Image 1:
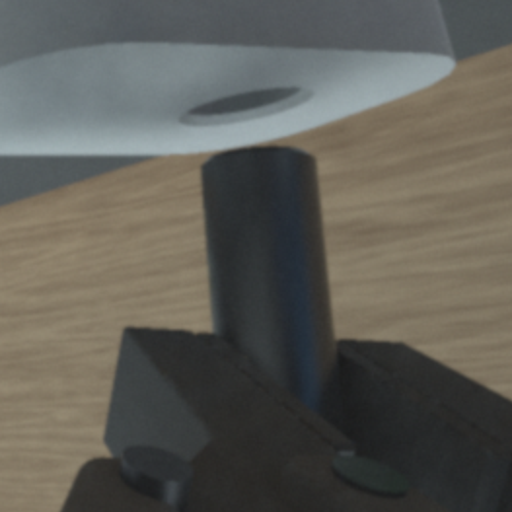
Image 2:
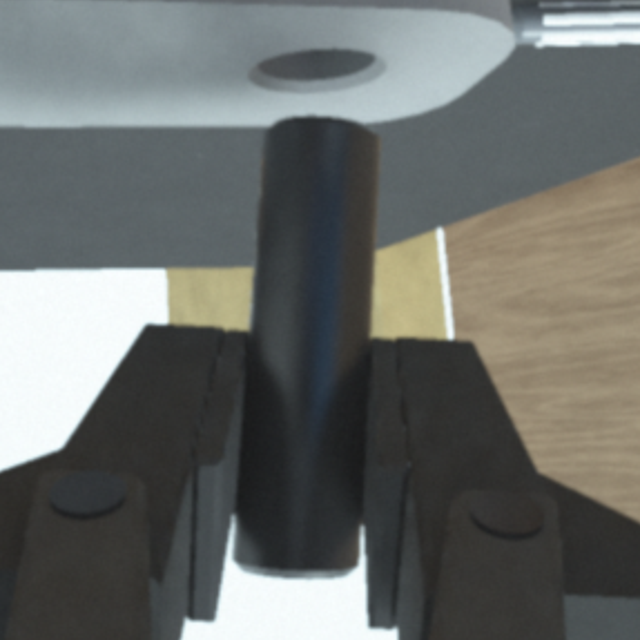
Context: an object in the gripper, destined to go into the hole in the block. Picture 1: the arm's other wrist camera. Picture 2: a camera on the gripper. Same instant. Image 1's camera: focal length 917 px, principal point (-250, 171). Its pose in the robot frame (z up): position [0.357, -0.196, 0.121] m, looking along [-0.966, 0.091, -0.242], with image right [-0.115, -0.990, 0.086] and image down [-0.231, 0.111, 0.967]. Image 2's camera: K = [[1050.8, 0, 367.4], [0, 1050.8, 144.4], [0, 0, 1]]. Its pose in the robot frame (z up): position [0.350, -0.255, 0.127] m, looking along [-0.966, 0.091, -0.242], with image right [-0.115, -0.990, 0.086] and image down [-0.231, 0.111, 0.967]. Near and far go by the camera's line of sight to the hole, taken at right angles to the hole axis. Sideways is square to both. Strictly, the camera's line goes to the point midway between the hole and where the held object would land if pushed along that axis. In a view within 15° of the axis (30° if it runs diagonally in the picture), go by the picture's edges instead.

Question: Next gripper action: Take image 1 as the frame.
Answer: Swing the object's rear end 6.7 degrees right and 4.0 degrees to the far side, pivoting on its leading end. Then slide it straight in.

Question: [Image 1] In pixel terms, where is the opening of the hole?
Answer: (244, 107)

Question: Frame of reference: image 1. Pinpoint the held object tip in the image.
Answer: (256, 157)

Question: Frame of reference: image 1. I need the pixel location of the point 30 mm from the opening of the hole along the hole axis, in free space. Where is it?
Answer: (307, 385)

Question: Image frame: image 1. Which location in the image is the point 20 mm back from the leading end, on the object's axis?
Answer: (272, 343)

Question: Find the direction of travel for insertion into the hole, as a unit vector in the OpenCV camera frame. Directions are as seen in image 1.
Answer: [-0.09, -0.97, 0.24]

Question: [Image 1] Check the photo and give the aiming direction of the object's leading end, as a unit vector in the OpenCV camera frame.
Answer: [0.05, -0.97, 0.24]

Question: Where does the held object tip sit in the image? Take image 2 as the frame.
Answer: (323, 129)

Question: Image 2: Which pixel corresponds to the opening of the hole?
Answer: (317, 72)

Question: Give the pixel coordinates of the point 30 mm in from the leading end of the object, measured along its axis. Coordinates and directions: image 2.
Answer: (302, 456)

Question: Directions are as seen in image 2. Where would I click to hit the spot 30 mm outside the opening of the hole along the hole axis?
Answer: (342, 389)

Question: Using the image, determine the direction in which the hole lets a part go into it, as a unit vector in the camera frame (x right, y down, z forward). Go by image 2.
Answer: [-0.09, -0.97, 0.24]

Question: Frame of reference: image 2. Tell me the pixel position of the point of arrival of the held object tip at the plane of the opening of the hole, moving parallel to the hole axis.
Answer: (318, 72)

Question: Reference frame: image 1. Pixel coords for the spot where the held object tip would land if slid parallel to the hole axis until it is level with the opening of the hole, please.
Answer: (245, 107)
